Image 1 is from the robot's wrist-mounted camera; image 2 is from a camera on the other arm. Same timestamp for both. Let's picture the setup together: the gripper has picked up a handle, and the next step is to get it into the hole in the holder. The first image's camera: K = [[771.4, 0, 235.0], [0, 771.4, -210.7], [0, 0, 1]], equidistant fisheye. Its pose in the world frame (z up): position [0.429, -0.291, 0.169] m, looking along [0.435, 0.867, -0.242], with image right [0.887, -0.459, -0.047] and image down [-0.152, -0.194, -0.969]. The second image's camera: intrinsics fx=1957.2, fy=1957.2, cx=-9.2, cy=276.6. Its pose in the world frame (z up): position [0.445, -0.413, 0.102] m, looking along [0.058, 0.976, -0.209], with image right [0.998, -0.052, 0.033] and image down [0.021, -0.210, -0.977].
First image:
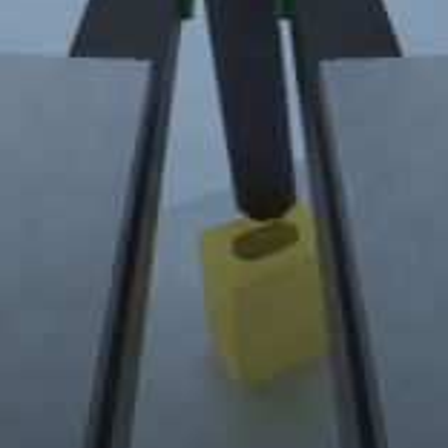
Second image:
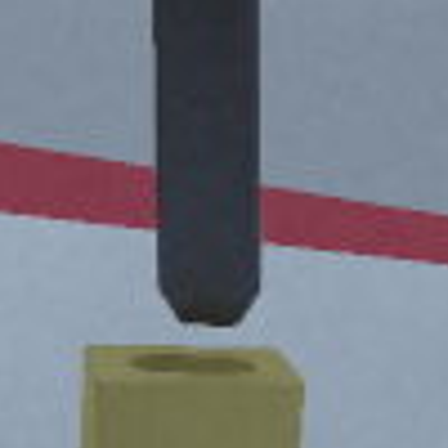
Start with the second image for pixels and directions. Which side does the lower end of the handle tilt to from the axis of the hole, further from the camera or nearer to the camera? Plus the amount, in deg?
further, 1 degree
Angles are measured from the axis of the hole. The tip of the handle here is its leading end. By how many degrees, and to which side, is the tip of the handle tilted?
4° to the right
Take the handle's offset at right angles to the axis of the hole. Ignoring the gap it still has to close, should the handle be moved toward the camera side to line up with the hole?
Yes
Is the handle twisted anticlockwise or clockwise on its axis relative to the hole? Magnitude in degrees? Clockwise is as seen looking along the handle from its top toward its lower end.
clockwise, 28 degrees
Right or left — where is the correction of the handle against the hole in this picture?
Left
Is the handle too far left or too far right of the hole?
right
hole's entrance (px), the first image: (264, 240)
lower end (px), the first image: (267, 214)
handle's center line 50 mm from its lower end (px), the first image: (243, 23)
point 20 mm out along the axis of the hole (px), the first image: (262, 173)
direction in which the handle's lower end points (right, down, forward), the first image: [0.11, 0.96, 0.27]
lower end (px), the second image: (209, 322)
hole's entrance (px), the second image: (191, 363)
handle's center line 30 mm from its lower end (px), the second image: (206, 72)
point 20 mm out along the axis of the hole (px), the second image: (200, 198)
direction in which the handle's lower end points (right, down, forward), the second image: [0.03, 0.98, 0.22]
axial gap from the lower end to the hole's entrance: 4.5 mm
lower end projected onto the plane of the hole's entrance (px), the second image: (207, 358)
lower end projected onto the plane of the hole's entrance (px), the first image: (268, 228)
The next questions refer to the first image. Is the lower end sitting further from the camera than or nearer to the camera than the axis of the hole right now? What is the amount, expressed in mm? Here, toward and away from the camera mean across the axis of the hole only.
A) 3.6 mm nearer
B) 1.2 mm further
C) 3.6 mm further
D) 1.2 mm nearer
C
